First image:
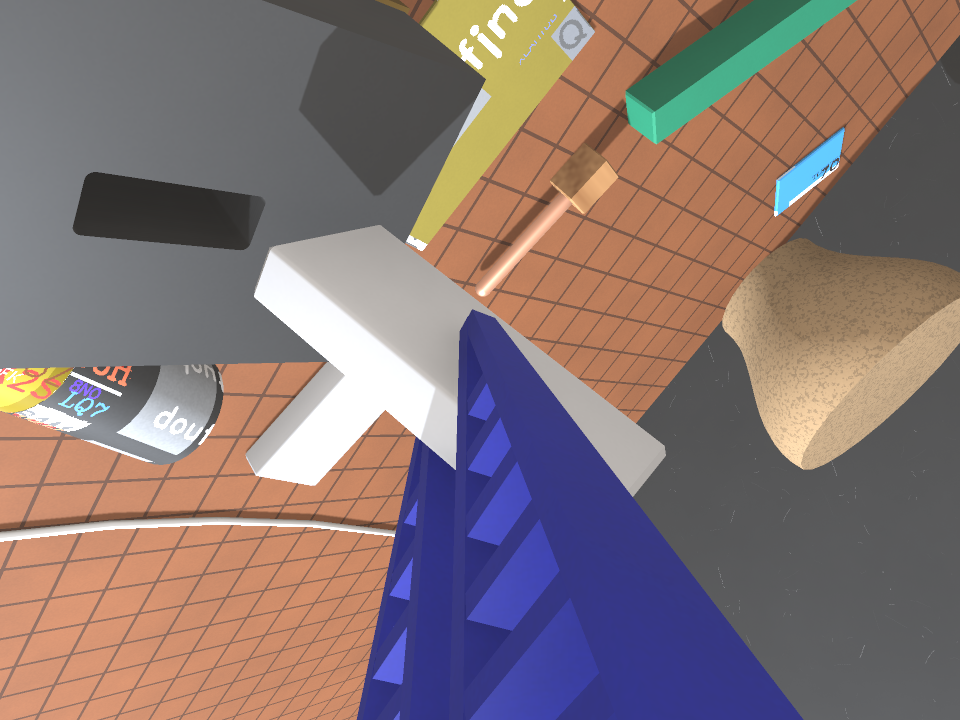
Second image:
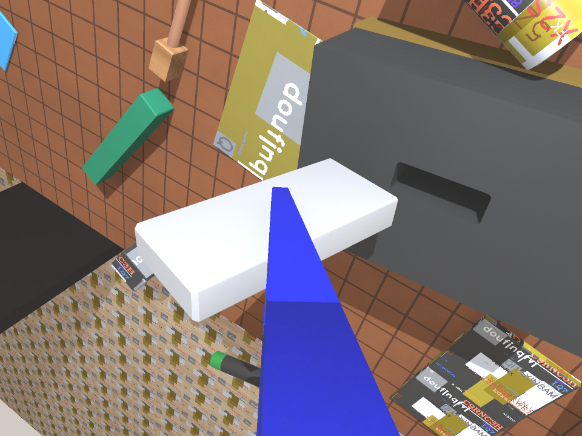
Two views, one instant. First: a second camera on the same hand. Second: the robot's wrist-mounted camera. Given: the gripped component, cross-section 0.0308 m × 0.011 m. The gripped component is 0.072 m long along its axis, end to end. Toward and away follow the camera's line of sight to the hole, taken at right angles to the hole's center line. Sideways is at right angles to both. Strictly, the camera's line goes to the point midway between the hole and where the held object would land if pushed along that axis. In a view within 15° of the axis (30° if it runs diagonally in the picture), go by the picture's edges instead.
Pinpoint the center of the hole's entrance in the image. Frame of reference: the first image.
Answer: x=175, y=214
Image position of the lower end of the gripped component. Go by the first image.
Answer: x=317, y=255
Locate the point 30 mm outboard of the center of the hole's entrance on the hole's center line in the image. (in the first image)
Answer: x=242, y=321
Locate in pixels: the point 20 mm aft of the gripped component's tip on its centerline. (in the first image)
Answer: x=395, y=318
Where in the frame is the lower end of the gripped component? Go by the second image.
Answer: x=361, y=189
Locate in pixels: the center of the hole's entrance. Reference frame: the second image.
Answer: x=437, y=192
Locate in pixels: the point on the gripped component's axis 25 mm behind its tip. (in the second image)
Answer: x=304, y=213
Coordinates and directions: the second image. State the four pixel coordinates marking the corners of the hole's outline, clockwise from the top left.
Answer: x=397, y=160, x=492, y=195, x=478, y=225, x=388, y=190
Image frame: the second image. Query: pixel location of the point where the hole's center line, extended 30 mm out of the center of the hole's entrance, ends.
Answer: x=408, y=238
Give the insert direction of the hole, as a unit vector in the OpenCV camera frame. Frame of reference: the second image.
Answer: [0.51, -0.47, 0.72]
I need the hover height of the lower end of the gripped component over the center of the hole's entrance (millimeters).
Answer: 12.3
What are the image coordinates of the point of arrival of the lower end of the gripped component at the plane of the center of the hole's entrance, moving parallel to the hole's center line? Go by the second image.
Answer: x=375, y=175
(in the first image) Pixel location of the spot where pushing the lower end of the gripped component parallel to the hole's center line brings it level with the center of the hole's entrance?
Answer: x=289, y=219
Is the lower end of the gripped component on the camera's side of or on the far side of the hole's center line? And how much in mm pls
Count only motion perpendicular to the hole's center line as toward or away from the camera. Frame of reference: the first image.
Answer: 14.6 mm to the far side
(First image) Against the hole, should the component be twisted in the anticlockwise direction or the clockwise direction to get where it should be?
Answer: clockwise
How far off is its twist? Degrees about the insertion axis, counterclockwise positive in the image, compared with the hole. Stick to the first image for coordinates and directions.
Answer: +3
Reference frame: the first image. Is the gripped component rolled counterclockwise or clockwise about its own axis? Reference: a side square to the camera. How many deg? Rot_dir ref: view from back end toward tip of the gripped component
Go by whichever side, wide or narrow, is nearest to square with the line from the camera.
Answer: 33° counterclockwise
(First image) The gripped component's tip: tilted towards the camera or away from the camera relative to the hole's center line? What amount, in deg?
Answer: 15° towards
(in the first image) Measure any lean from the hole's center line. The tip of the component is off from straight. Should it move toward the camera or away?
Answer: away
